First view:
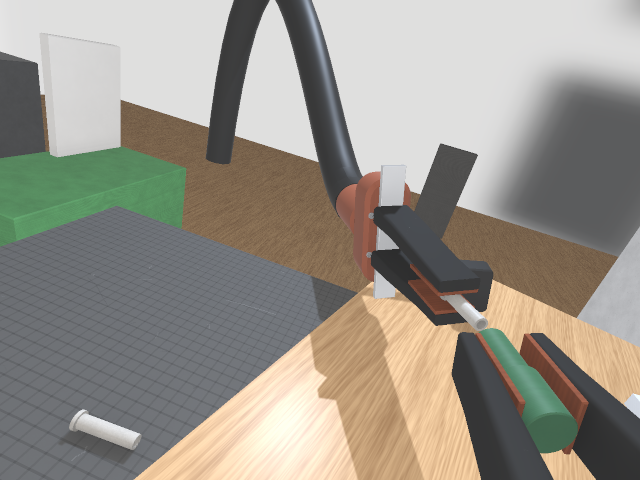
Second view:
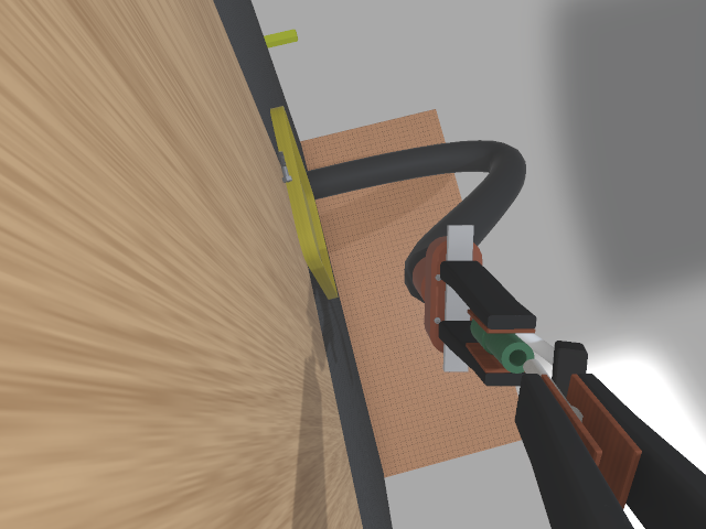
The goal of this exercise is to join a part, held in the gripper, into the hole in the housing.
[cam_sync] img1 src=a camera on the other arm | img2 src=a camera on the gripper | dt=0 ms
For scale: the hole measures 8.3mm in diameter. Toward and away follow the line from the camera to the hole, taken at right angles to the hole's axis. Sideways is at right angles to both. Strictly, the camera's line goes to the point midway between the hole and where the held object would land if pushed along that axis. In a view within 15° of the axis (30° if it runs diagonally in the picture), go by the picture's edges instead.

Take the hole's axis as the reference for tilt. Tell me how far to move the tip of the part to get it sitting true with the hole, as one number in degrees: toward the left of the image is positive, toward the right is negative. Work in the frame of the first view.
9°

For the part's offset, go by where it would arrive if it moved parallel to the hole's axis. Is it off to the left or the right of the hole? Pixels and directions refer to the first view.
right

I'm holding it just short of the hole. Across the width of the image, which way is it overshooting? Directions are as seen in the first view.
To the right.

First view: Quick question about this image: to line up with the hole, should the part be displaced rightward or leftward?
It should be displaced leftward.
